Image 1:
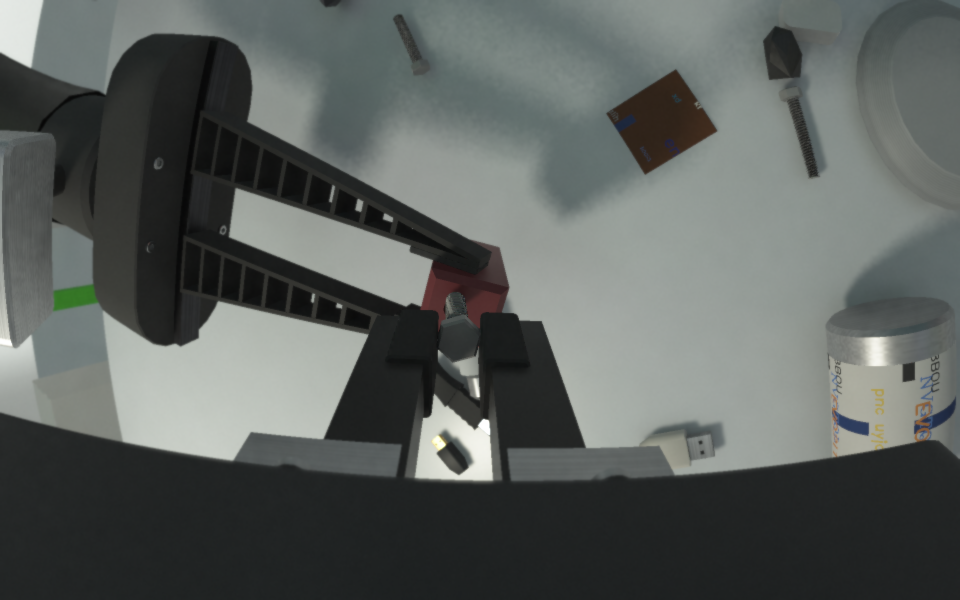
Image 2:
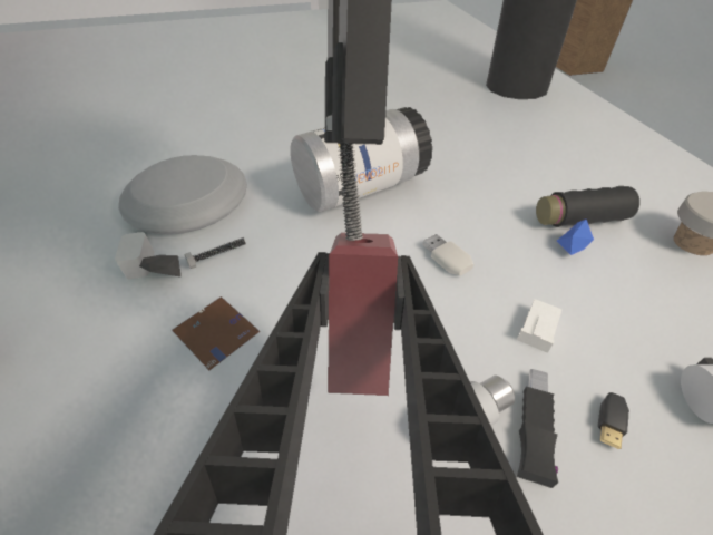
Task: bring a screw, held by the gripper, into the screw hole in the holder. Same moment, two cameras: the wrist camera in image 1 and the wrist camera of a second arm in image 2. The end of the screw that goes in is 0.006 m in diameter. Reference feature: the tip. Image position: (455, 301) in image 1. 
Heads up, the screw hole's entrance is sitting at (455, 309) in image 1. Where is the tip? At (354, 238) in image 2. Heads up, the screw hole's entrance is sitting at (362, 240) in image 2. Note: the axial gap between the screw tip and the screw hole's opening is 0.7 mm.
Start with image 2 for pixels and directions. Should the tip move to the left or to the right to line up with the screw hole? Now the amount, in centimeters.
Right, 0.29 cm
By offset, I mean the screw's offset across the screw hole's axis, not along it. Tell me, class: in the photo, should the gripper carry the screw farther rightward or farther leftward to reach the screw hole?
It should carry it farther rightward.
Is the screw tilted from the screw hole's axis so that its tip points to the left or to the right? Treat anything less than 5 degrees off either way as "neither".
Right
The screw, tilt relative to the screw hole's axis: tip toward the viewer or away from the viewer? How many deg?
Toward, 1 degree
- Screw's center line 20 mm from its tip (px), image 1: (456, 318)
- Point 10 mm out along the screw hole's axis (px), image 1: (454, 322)
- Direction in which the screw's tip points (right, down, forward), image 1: [-0.07, -0.23, 0.97]
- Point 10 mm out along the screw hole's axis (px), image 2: (364, 211)
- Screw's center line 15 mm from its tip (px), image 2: (350, 193)
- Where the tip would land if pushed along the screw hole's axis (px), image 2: (354, 240)
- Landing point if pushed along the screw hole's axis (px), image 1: (455, 300)
